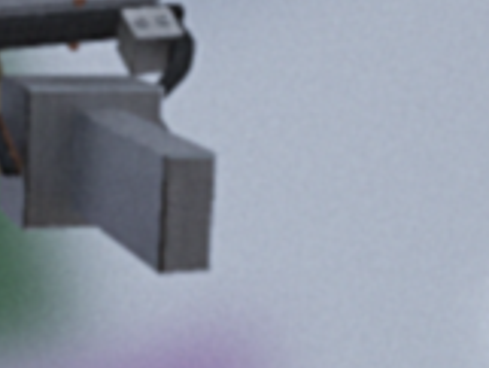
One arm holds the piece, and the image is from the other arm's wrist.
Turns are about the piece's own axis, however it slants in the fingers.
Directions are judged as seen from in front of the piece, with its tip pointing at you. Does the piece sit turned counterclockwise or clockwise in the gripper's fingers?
Clockwise
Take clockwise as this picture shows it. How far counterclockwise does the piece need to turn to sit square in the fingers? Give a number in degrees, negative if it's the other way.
6
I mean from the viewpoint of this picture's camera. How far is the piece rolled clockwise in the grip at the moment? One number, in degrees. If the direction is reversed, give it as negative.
6
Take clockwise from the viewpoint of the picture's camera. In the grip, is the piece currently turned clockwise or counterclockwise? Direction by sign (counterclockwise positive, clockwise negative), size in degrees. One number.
-6
